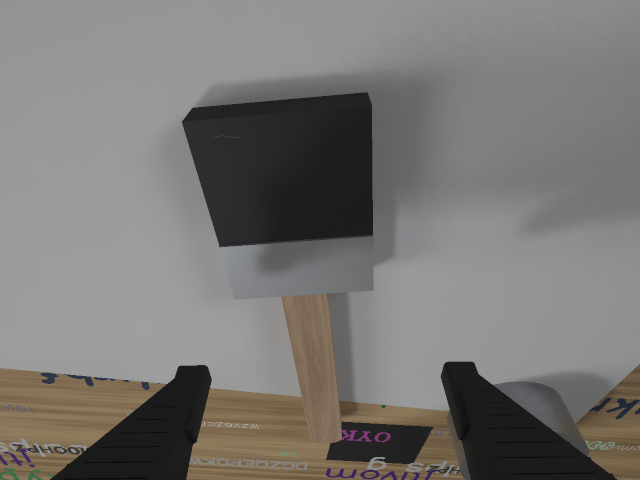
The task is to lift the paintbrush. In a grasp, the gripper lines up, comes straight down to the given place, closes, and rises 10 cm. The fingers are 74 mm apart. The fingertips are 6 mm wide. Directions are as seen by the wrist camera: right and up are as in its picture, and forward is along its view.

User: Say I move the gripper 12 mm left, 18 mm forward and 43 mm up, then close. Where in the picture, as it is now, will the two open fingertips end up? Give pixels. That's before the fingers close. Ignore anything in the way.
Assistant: [190, 238] and [393, 234]

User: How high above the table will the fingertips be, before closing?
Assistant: 7 mm

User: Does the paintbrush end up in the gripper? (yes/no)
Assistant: yes
